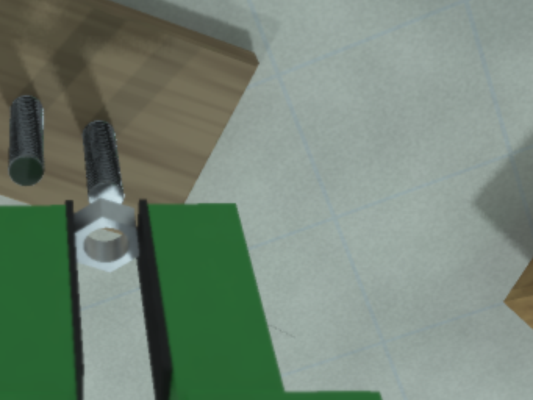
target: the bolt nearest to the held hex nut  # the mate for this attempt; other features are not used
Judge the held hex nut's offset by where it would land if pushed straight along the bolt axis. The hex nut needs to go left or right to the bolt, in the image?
Right

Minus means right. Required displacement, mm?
-1 mm

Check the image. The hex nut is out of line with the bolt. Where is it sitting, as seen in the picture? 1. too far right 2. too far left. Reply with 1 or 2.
2

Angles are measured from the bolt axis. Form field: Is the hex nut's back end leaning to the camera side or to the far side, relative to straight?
The back end leans 6° to the far side.

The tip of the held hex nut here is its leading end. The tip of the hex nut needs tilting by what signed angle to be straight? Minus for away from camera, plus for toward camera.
-6°
